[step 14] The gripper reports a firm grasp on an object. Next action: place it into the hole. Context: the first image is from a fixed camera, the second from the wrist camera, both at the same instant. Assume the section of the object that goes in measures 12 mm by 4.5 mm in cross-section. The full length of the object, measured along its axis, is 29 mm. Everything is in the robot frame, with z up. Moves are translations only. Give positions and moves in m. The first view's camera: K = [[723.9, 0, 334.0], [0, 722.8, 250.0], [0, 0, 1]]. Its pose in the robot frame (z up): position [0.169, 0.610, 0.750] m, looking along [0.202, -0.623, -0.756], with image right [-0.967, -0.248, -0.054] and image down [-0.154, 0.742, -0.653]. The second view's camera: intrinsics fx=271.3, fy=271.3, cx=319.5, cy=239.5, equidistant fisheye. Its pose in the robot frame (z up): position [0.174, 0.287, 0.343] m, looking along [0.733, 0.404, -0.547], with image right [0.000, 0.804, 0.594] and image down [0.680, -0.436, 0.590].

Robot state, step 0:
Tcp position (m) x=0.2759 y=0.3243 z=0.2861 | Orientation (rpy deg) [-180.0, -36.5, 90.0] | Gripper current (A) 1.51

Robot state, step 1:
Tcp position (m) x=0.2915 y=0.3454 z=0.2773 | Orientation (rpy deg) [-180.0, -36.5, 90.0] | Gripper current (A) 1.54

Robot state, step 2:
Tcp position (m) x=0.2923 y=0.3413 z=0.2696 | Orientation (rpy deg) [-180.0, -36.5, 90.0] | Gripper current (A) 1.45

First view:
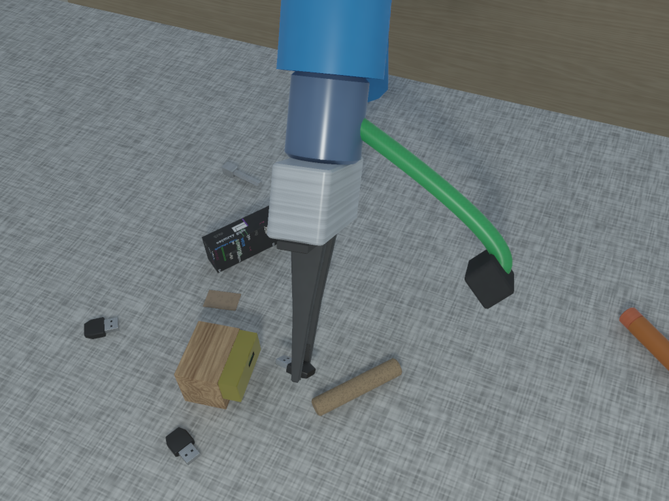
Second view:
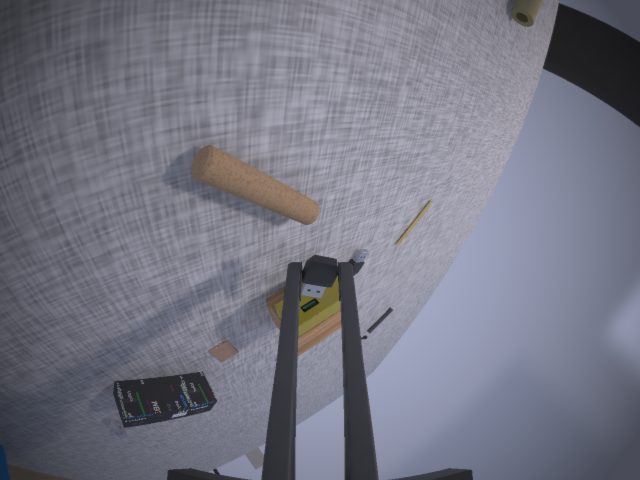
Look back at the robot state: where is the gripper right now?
x=0.2923 y=0.3413 z=0.2696
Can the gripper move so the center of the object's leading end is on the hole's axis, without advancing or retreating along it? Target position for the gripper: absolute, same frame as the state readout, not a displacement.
x=0.2923 y=0.3431 z=0.2643
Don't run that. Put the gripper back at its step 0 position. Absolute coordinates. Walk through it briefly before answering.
Now at x=0.2923 y=0.3413 z=0.2696
Move by x=-0.0164 y=-0.0170 z=0.0165
x: 0.2923 - 0.0164 = 0.2759
y: 0.3413 - 0.0170 = 0.3243
z: 0.2696 + 0.0165 = 0.2861
Answer: x=0.2759 y=0.3243 z=0.2861
